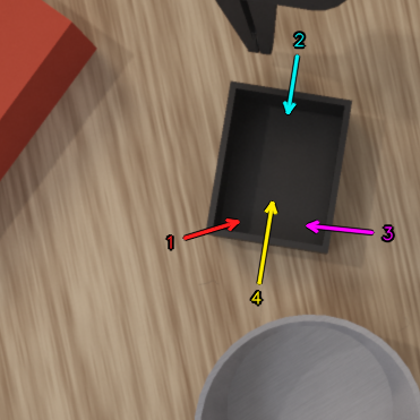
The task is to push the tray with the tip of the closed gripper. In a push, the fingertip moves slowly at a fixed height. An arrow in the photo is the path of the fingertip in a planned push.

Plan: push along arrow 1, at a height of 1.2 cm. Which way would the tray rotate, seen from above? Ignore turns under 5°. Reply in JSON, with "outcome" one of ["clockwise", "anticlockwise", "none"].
{"outcome": "anticlockwise"}
